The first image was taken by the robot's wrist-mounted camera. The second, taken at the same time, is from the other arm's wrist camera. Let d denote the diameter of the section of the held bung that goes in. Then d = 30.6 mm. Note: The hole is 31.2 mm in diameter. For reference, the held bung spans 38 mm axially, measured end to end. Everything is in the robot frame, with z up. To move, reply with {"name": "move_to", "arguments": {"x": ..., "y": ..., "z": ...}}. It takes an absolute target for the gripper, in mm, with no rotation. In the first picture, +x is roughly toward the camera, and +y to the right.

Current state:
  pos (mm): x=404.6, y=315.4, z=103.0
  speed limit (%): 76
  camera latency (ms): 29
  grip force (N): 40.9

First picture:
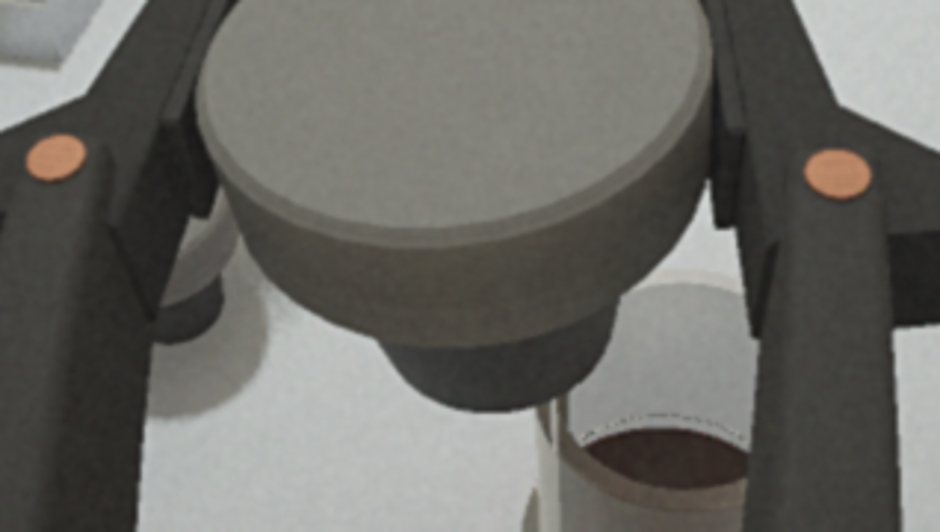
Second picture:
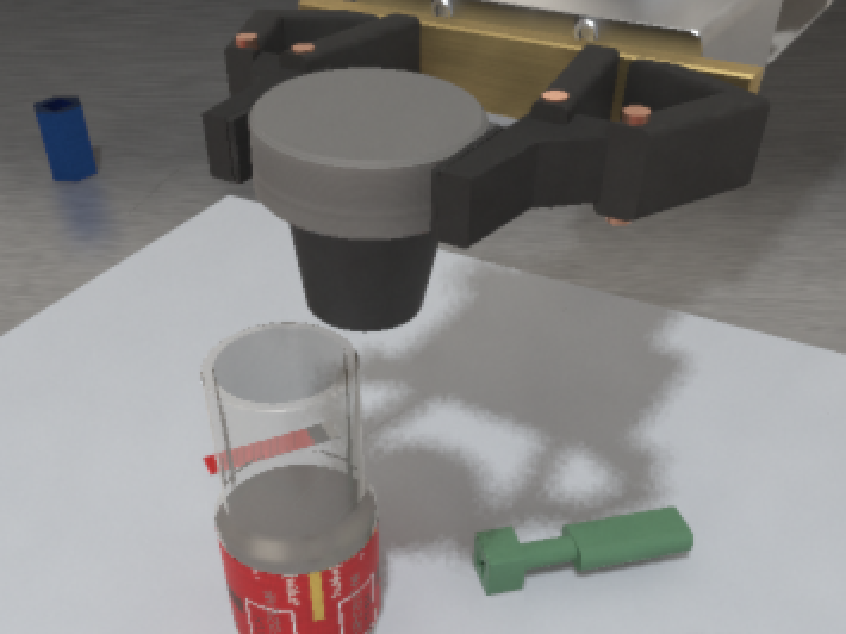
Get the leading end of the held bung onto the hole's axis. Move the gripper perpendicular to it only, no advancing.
{"name": "move_to", "arguments": {"x": 398.4, "y": 336.3, "z": 103.0}}
